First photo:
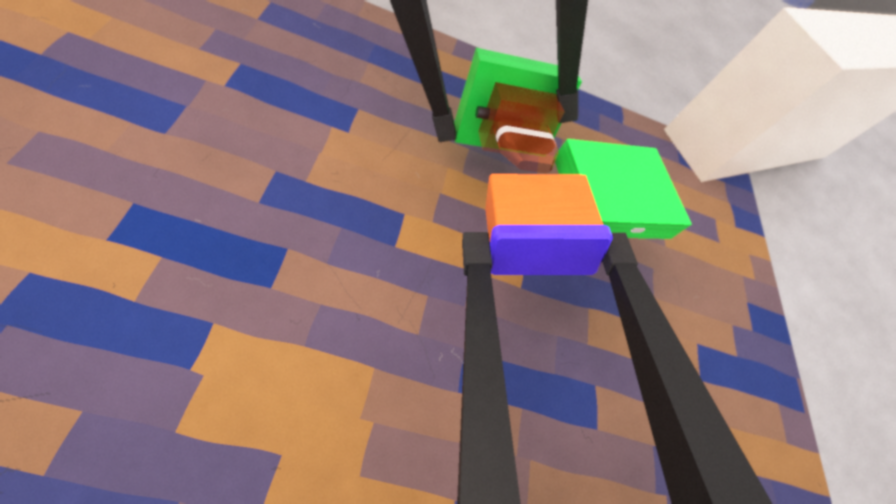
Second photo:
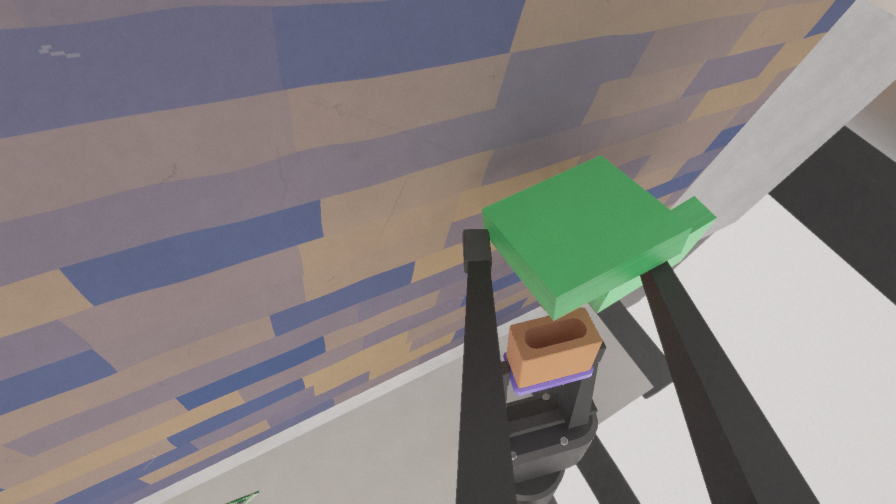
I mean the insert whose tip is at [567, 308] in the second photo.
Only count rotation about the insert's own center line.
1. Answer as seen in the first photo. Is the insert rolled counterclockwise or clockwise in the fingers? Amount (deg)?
Clockwise, 26°
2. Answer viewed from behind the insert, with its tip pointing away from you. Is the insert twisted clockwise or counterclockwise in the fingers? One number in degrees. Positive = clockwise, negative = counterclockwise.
-26
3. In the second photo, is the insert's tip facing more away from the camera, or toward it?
Away
